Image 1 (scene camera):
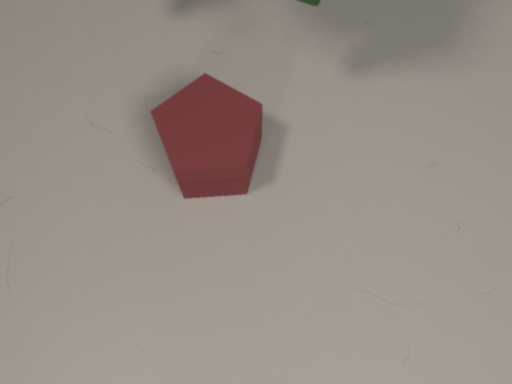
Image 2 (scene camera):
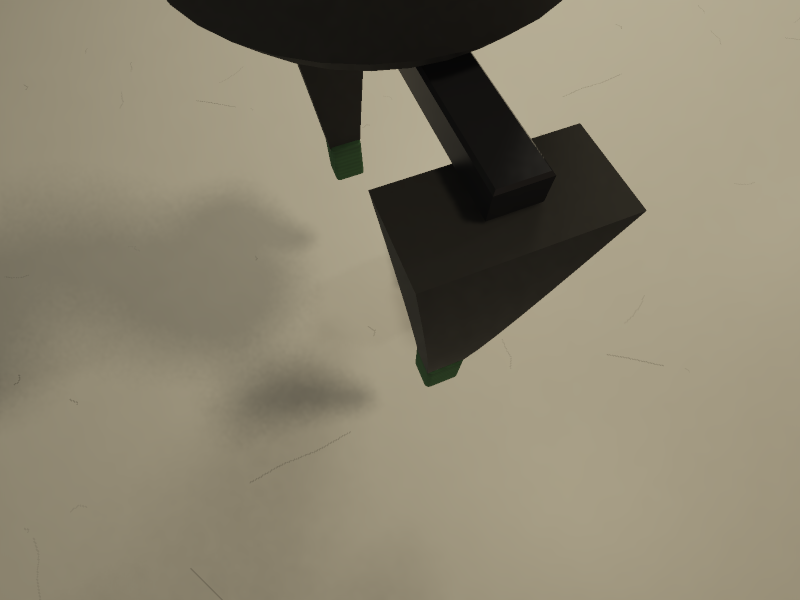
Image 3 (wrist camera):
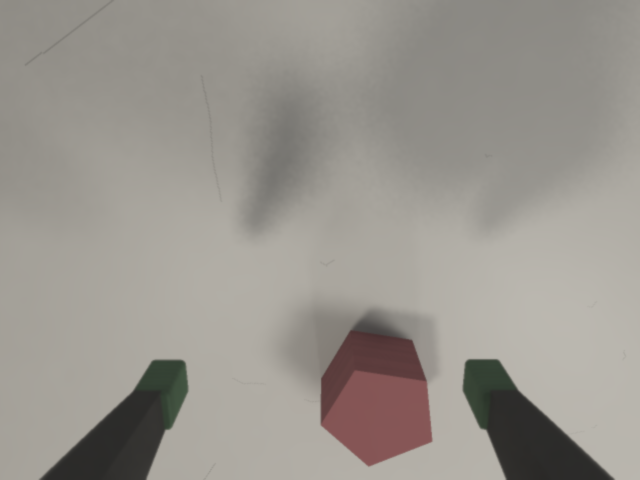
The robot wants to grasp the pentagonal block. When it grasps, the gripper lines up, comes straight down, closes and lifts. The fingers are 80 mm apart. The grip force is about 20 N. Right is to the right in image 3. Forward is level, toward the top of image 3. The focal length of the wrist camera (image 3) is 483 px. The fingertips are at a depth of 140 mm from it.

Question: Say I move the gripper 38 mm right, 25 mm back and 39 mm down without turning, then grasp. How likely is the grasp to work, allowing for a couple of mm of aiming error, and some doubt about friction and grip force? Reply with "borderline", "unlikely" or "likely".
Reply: unlikely

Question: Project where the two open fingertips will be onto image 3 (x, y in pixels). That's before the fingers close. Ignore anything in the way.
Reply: [320, 375] and [529, 375]

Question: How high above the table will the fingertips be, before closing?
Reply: 31 mm

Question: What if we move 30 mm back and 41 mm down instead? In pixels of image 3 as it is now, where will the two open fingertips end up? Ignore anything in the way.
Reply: [222, 382] and [427, 382]

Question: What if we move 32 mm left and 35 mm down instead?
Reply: [125, 320] and [347, 319]
